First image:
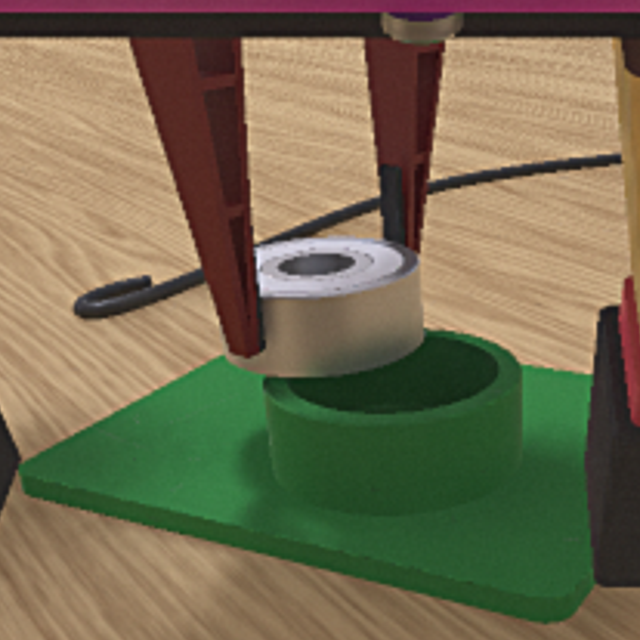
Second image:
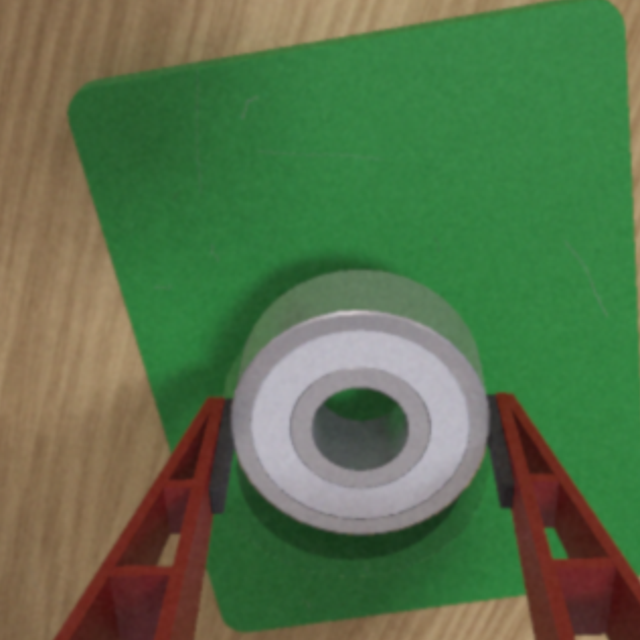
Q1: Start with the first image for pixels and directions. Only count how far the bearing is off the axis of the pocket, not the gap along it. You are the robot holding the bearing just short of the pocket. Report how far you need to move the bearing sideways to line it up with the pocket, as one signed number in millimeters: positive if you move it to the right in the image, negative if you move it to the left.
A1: +11 mm
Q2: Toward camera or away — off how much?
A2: 12 mm away from the camera.
